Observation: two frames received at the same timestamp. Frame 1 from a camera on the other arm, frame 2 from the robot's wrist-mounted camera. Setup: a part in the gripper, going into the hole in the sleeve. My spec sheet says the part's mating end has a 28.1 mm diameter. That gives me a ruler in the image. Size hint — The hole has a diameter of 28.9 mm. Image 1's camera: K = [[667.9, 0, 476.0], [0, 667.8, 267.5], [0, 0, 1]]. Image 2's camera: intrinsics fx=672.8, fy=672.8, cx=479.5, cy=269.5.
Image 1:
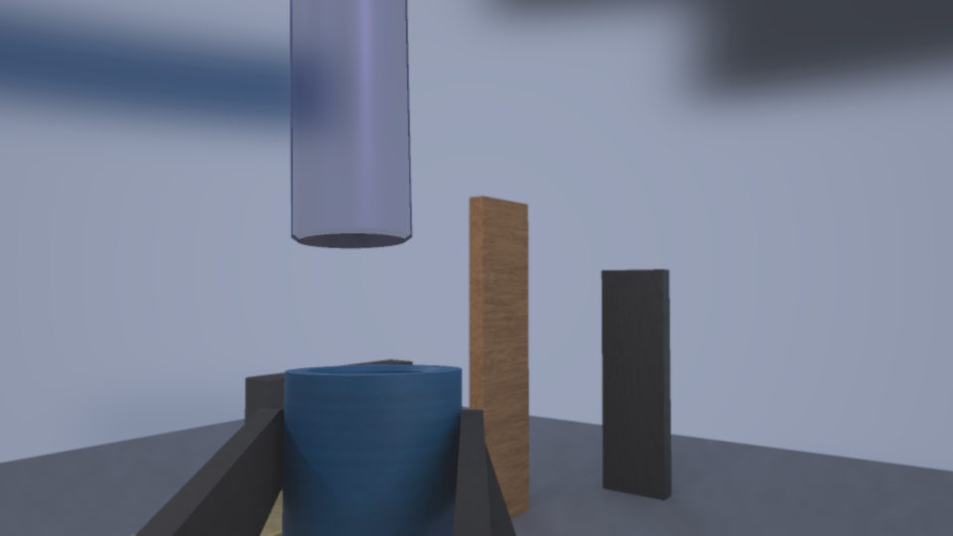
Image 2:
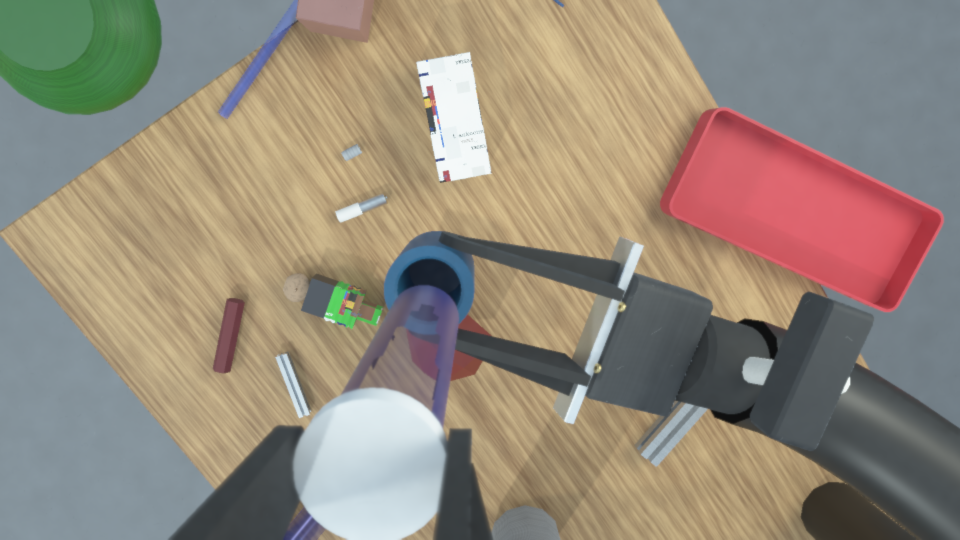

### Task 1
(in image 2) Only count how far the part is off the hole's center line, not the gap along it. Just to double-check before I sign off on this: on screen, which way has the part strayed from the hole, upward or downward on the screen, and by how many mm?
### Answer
Downward, 5.5 mm
